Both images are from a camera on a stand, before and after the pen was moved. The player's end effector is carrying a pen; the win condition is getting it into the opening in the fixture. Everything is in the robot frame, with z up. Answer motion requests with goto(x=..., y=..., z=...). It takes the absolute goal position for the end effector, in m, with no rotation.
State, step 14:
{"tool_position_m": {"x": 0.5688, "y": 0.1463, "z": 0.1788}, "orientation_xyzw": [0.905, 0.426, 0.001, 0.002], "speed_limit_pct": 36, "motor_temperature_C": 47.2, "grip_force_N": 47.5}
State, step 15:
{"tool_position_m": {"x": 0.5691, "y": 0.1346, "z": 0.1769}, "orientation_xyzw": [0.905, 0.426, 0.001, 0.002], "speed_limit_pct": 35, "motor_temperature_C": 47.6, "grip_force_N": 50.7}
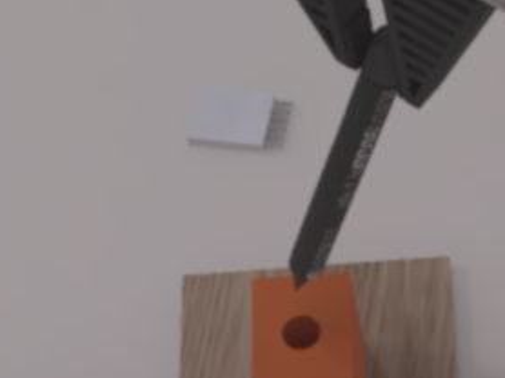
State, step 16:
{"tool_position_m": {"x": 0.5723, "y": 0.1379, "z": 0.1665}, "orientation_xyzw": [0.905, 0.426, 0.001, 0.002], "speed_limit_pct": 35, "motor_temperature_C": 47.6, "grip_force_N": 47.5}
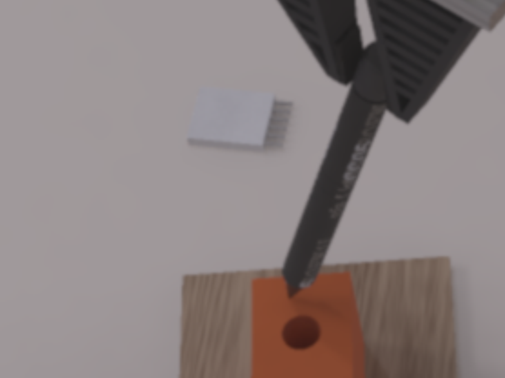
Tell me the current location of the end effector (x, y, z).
{"x": 0.5723, "y": 0.1379, "z": 0.1665}
